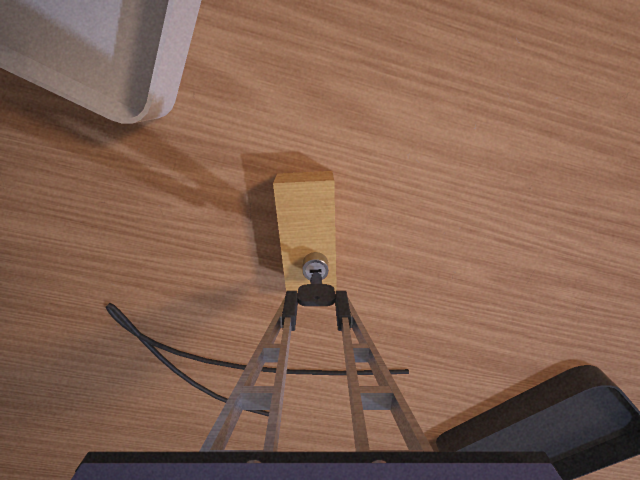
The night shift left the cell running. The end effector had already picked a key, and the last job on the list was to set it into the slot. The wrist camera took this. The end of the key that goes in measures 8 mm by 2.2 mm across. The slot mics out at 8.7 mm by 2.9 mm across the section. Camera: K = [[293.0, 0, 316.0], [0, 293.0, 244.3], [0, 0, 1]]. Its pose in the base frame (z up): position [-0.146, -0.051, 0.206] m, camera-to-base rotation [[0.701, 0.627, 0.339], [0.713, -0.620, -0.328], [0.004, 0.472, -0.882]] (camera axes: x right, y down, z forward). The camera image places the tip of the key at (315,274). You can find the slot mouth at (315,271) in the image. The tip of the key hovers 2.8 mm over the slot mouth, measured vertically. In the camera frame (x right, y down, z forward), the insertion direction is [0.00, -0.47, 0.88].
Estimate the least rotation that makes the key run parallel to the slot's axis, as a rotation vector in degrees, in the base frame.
[7, 7, 0]

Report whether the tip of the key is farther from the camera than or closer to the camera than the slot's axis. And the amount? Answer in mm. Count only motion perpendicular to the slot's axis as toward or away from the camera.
0.6 mm farther

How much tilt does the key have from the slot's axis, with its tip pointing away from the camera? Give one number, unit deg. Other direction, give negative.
10

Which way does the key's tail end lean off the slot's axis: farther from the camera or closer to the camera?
closer

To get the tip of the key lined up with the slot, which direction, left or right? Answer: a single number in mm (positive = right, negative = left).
-0.1

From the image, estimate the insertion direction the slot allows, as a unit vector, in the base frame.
[0.00, 0.00, -1.00]

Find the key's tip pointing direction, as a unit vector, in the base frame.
[0.11, -0.13, -0.99]
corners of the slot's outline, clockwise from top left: (309,269), (321,269), (321,272), (309,273)
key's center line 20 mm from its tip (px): (316,286)
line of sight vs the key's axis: 24°
